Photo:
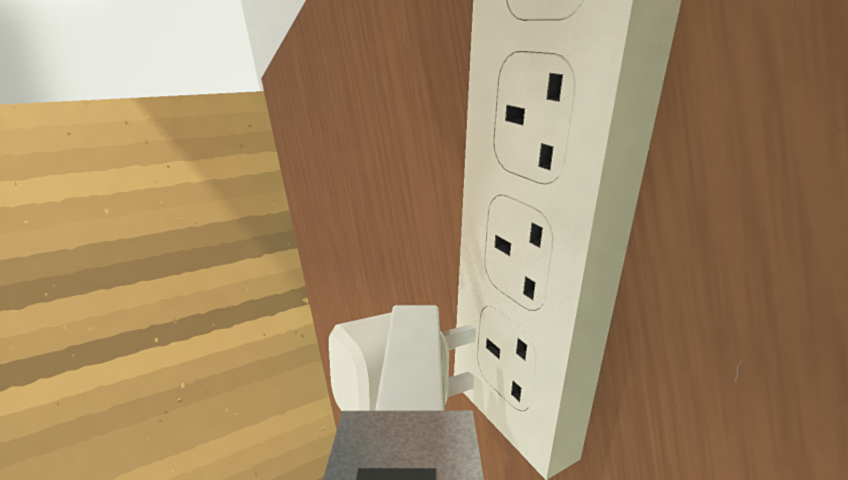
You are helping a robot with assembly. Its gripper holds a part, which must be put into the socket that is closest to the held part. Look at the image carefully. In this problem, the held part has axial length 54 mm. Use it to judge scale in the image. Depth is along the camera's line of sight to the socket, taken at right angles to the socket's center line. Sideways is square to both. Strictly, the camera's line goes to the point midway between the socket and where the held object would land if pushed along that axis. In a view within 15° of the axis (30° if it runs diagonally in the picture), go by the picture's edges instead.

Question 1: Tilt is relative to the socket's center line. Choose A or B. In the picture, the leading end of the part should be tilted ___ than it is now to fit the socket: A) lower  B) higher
B
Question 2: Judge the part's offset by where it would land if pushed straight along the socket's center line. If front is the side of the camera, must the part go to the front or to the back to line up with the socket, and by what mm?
To the front, 10.5 mm.
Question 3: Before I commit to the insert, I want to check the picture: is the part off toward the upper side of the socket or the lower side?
It's off toward the upper side in the picture.
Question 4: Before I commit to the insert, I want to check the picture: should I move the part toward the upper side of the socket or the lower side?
Move it toward the lower side in the picture.
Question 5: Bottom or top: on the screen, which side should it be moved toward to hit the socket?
bottom
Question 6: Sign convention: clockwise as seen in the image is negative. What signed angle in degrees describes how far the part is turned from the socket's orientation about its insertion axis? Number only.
9
